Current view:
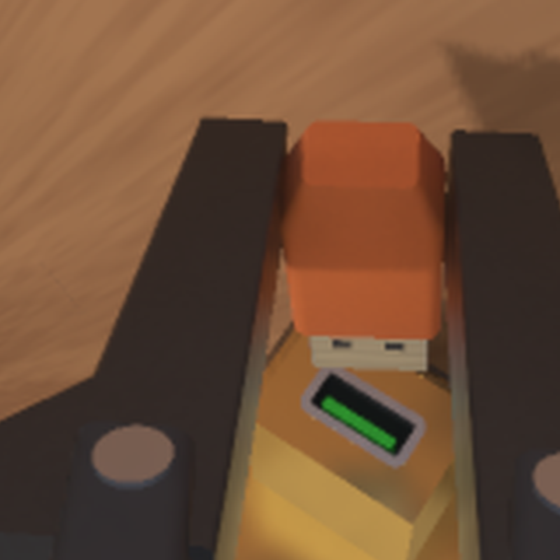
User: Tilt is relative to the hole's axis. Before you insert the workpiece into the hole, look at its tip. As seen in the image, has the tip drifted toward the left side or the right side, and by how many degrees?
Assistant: The right side, 3 degrees
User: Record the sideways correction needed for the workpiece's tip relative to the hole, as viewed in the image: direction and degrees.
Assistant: Left, 3°
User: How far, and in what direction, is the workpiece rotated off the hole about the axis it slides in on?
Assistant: 30 degrees counterclockwise
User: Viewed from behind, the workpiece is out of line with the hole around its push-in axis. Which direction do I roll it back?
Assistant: Clockwise
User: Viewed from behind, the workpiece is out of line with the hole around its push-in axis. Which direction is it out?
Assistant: Counterclockwise
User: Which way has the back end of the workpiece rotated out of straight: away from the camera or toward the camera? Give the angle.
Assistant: Away from the camera, 2°
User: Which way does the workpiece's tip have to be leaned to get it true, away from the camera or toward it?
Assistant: Away
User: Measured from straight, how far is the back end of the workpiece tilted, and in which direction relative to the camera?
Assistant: 2°, away from the camera
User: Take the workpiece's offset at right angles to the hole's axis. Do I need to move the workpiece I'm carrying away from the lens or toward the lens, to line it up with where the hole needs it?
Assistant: I need to move it away from the lens.
